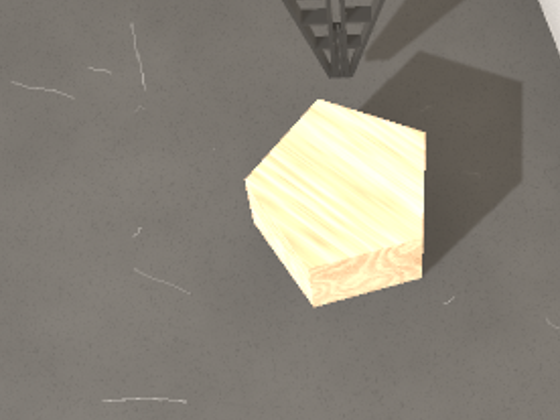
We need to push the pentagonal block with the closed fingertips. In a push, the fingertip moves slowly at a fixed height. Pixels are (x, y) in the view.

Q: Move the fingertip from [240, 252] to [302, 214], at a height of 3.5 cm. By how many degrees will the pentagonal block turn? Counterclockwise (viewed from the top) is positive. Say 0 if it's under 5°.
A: 0
